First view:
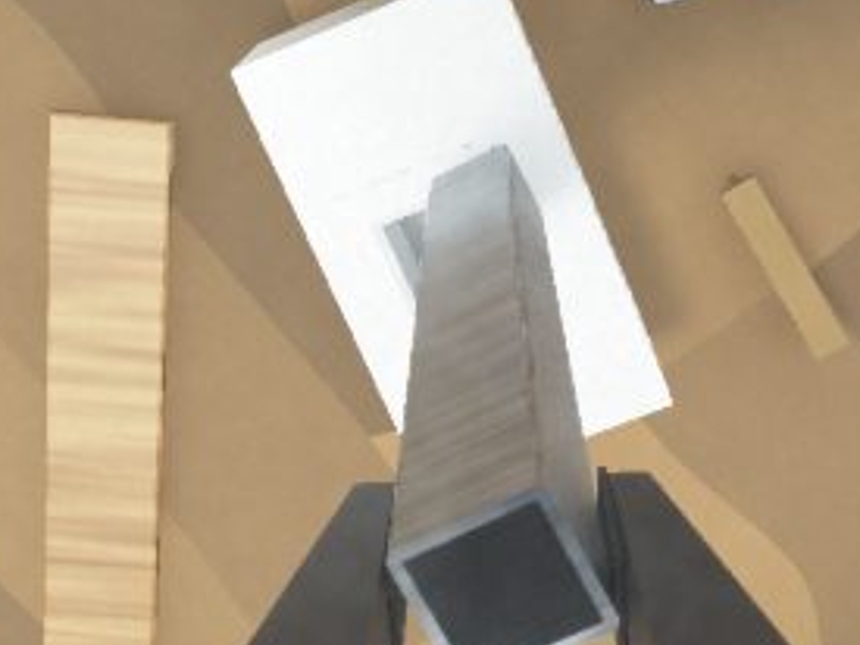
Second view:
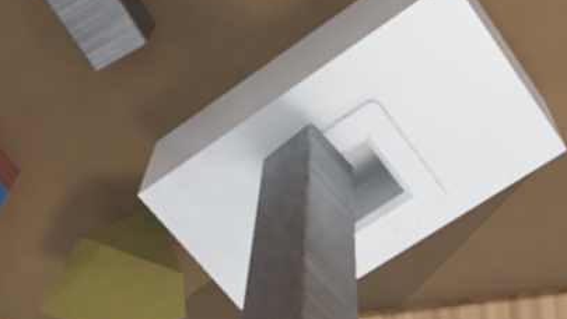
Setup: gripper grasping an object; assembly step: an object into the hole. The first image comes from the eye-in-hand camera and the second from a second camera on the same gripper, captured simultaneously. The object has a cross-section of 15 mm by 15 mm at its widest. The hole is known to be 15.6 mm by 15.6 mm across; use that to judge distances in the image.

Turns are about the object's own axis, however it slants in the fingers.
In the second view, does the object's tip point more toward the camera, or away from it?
Away
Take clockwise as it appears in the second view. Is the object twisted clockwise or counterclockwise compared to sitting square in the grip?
Counterclockwise
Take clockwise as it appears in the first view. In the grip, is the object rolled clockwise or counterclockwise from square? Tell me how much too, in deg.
Counterclockwise, 24 degrees
